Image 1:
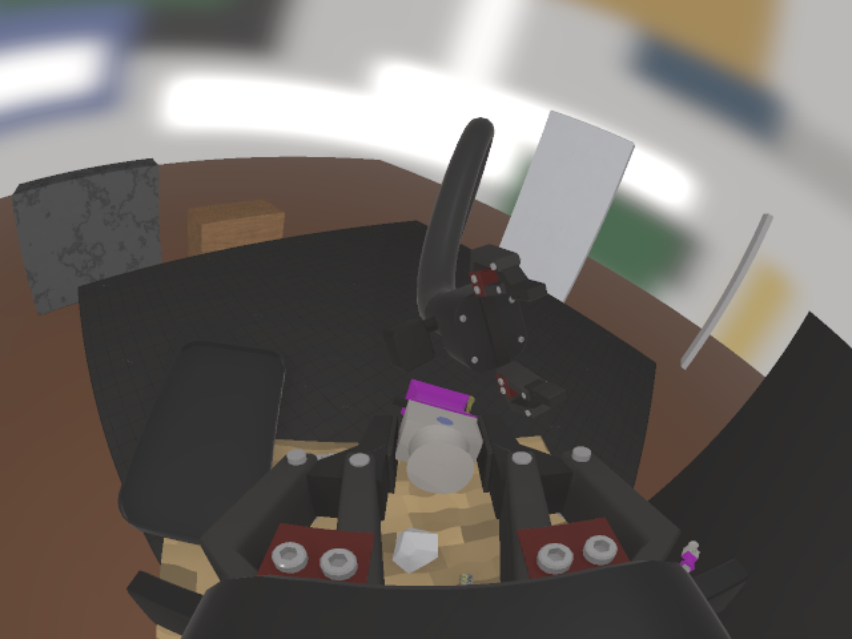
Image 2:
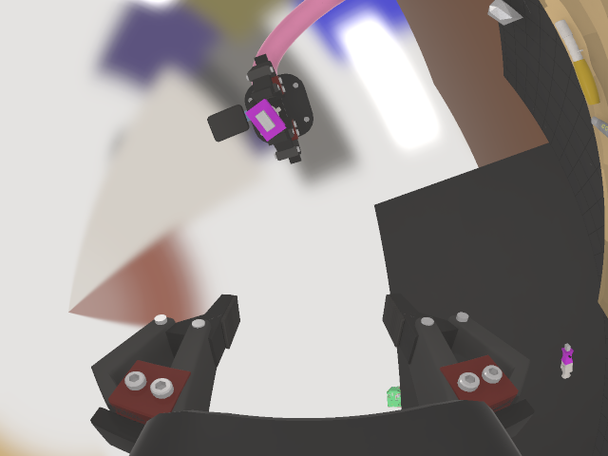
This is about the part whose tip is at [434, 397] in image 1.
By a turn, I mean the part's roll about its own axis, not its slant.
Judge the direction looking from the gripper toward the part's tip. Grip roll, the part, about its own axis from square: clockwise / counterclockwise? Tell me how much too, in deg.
17.3° clockwise
